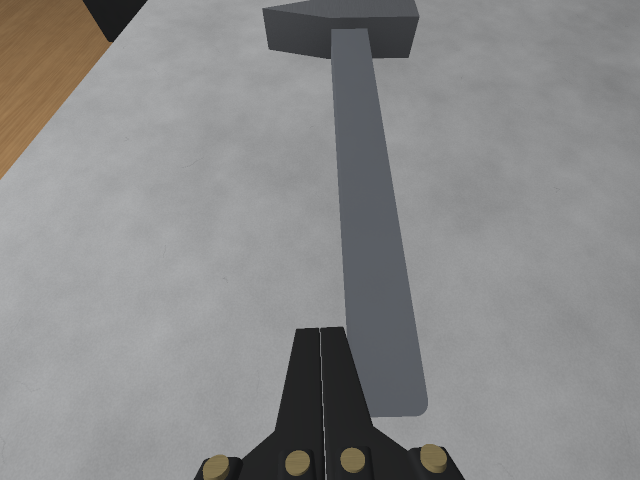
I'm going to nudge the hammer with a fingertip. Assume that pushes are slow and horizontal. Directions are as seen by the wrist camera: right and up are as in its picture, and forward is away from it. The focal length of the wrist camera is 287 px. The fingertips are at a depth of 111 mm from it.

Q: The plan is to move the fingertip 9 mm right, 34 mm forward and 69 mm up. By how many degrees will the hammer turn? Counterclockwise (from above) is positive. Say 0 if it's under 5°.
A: 0

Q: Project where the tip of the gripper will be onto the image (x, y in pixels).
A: [337, 189]

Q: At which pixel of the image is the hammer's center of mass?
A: [353, 41]
